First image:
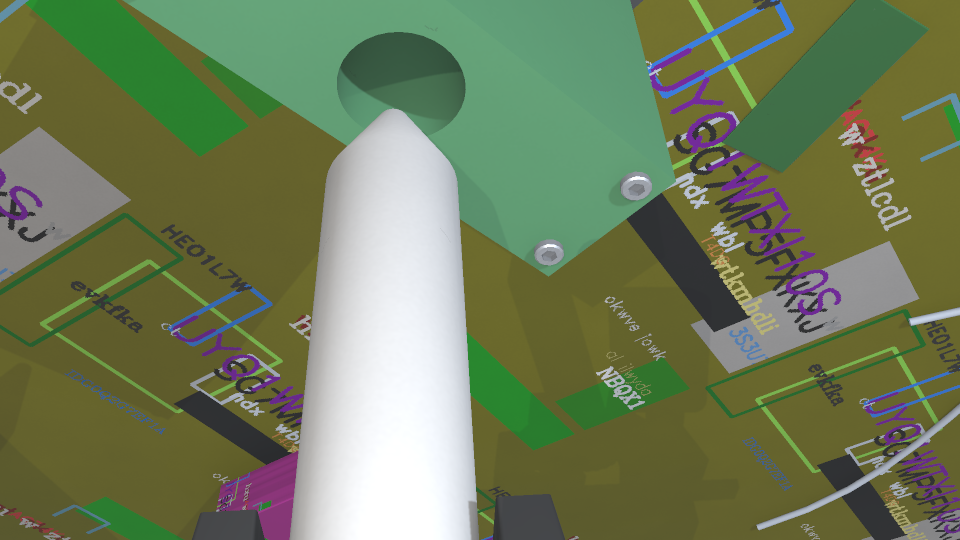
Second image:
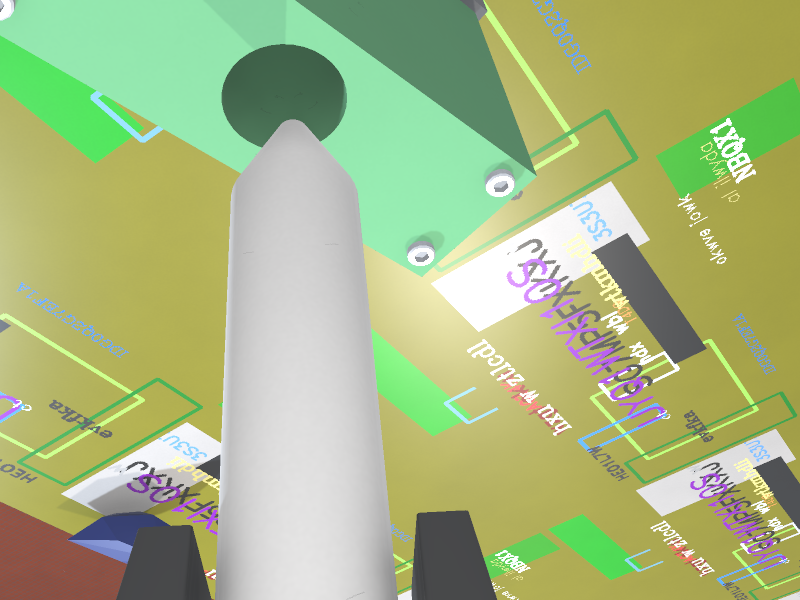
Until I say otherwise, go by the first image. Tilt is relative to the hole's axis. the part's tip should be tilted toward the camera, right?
yes

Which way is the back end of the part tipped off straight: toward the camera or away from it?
The back end is tipped toward the camera.

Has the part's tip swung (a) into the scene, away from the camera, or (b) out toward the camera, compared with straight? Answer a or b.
a

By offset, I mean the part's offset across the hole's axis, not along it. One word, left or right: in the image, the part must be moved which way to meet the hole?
right

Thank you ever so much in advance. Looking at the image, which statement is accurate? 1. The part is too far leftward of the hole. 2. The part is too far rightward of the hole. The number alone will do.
1

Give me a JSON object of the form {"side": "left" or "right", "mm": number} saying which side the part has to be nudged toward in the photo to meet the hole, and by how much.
{"side": "right", "mm": 1.0}

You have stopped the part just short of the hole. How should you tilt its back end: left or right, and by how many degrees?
Left, 2°

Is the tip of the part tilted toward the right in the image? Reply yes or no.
no
